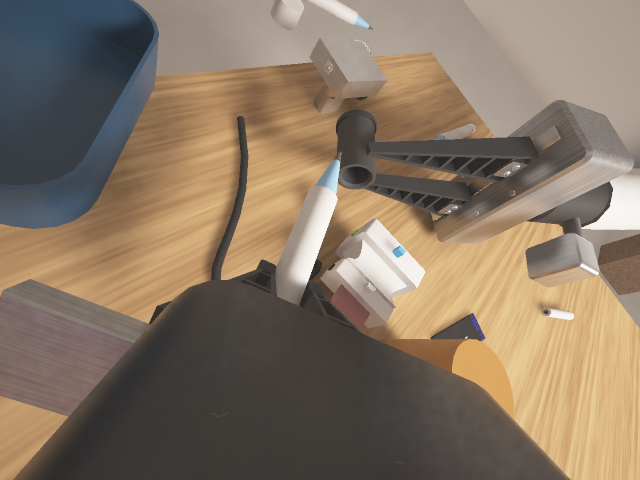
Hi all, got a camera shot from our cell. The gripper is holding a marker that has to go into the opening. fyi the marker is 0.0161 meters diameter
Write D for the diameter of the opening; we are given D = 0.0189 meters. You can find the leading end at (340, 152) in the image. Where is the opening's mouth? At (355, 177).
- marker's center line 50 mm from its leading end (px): (312, 222)
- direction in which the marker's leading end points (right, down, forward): [0.31, -0.84, 0.45]
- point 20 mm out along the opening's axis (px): (355, 202)
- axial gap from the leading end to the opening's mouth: 6.1 mm
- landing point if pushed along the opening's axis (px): (340, 144)
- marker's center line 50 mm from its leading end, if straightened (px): (337, 227)
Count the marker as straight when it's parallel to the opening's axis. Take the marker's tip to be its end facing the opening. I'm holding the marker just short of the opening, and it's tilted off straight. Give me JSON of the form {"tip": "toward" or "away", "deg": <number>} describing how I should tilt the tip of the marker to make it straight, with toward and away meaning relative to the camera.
{"tip": "toward", "deg": 3}
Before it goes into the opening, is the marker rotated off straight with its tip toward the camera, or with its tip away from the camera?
It's rotated with its tip away from the camera.
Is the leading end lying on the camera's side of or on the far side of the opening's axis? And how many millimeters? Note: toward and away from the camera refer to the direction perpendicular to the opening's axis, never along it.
camera's side, 30.8 mm
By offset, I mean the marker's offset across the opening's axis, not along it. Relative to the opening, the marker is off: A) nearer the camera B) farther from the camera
A
